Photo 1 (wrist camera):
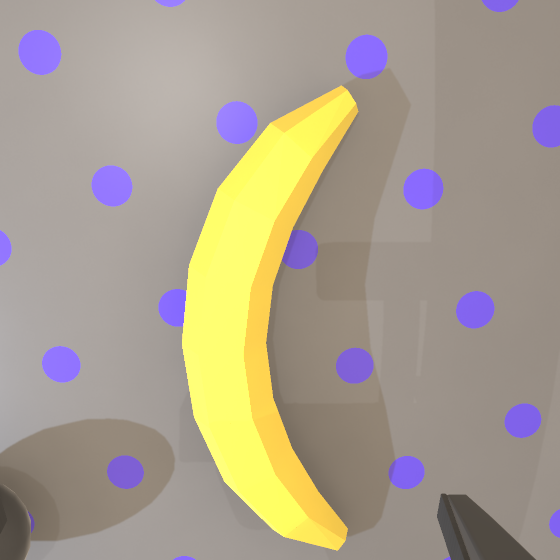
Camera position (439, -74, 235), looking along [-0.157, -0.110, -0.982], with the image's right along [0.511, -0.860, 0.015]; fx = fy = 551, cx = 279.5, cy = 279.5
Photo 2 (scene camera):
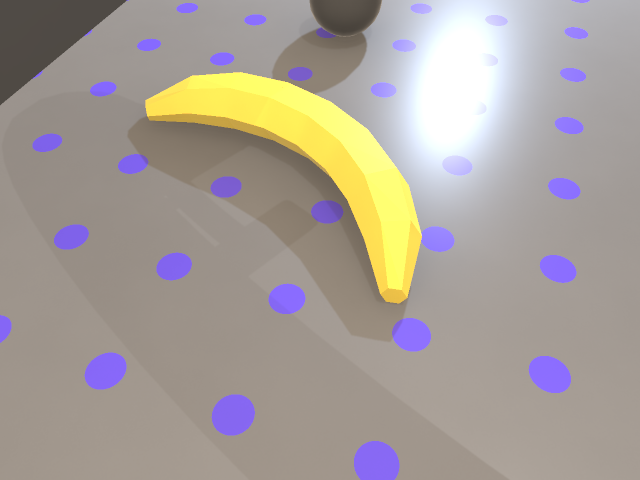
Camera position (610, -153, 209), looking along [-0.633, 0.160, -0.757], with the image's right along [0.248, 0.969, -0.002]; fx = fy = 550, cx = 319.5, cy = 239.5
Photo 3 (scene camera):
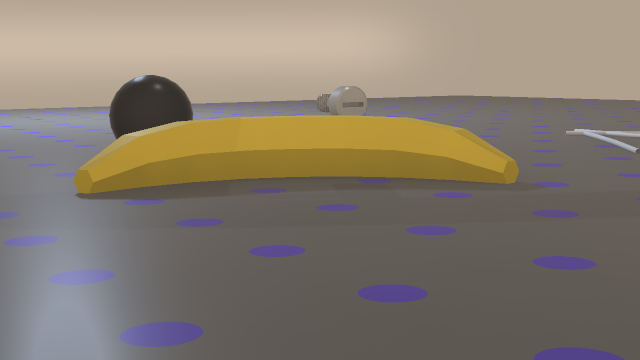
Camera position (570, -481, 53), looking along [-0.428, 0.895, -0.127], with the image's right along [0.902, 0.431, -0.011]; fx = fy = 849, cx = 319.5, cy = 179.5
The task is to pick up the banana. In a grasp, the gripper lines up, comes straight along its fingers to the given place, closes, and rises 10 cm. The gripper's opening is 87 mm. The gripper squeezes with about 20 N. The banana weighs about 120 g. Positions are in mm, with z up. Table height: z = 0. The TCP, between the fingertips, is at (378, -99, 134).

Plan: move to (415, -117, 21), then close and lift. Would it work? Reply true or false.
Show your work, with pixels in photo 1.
Open fingertips: (223, 284) and (442, 283)
Their height above the table: 21 mm
Way in: a finger hits the banana at (221, 303).
Answer: false
